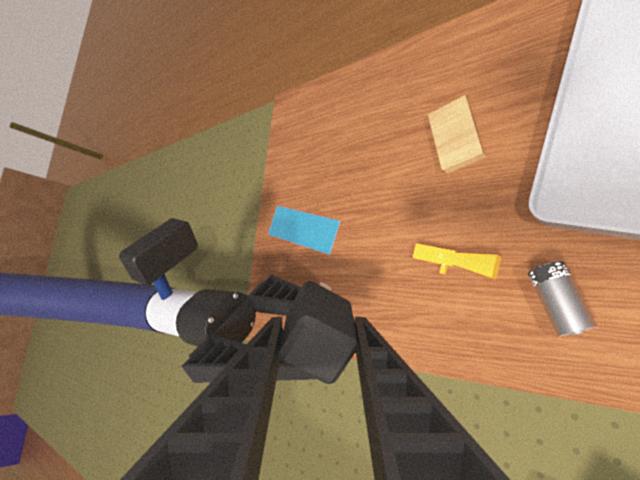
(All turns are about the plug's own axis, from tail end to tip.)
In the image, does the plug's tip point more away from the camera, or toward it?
Away
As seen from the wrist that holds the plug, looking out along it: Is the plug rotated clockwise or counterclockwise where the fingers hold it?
Clockwise
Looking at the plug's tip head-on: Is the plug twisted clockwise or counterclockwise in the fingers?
Counterclockwise
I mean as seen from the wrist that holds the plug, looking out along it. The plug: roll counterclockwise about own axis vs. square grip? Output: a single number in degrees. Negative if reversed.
-29.8
